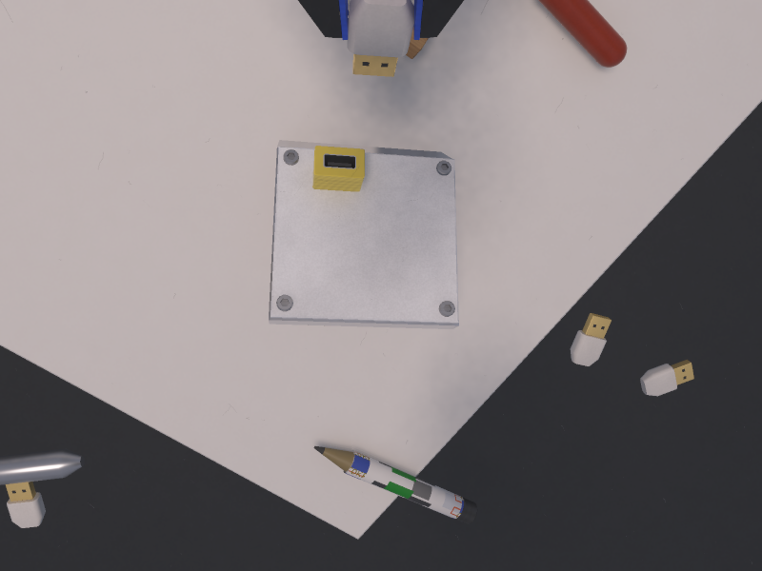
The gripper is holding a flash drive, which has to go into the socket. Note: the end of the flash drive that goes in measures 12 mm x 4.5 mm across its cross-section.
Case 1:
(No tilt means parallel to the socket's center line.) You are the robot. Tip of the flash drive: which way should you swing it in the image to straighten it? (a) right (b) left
b
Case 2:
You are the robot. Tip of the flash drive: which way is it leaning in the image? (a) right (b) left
a
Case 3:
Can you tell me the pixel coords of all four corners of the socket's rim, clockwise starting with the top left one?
(324, 154), (355, 156), (355, 168), (324, 166)
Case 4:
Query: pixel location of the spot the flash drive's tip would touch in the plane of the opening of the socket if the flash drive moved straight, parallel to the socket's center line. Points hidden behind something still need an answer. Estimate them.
(349, 171)
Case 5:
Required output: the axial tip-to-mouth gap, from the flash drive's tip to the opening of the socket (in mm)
71.5 mm
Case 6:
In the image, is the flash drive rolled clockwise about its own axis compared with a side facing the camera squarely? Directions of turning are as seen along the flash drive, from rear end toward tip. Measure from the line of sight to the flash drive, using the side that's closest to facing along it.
No
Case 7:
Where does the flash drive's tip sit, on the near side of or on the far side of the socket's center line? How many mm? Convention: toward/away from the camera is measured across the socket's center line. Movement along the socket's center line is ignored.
Near side, 3.1 mm
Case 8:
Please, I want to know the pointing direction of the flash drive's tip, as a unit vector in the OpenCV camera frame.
[-0.10, 0.23, 0.97]
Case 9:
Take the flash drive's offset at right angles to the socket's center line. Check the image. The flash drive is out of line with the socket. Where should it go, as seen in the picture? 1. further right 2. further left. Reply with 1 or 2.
2
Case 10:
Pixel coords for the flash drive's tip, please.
(373, 69)
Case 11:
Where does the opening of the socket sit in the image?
(339, 161)
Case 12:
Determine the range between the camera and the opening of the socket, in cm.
24.6 cm
